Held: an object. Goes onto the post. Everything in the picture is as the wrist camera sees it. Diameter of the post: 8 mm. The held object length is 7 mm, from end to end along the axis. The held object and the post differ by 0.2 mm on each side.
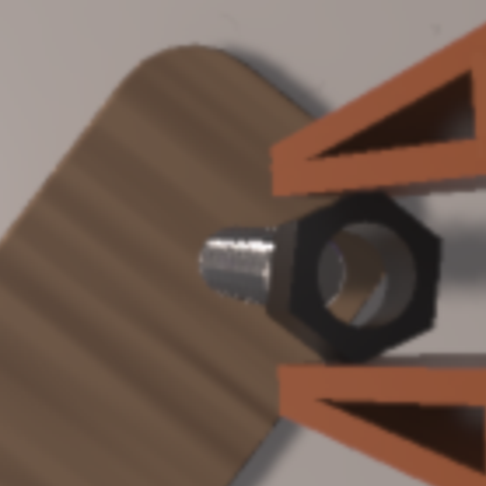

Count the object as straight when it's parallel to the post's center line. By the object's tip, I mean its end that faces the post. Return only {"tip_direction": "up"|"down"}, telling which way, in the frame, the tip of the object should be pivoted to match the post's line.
{"tip_direction": "up"}
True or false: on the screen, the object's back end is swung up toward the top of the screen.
True
